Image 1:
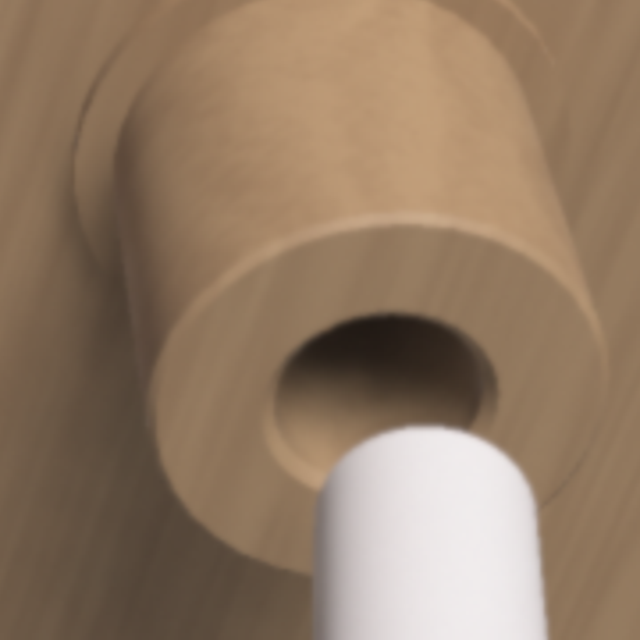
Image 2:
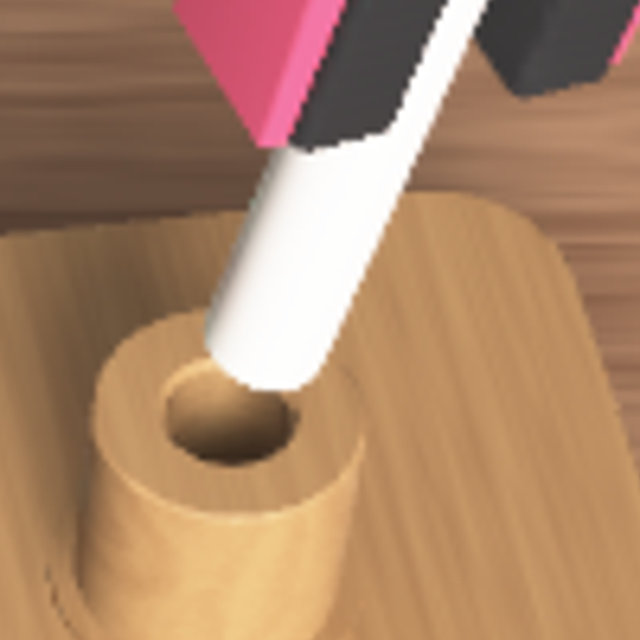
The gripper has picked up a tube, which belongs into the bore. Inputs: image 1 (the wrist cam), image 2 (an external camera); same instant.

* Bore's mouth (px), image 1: (380, 406)
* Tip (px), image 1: (424, 521)
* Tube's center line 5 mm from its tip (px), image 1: (427, 590)
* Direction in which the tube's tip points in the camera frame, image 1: [0.03, -0.40, 0.92]
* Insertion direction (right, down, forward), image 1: [-0.11, -0.49, 0.86]
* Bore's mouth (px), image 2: (228, 411)
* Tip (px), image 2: (264, 339)
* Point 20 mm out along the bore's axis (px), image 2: (252, 237)
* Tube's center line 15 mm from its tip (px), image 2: (319, 212)
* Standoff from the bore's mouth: 12 mm
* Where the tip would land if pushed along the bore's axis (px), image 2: (249, 441)
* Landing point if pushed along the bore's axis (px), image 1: (383, 349)

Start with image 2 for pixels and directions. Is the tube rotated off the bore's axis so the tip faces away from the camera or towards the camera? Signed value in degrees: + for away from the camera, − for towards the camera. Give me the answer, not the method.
0

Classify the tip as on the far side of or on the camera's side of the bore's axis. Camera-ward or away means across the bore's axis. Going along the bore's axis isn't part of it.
Camera's side
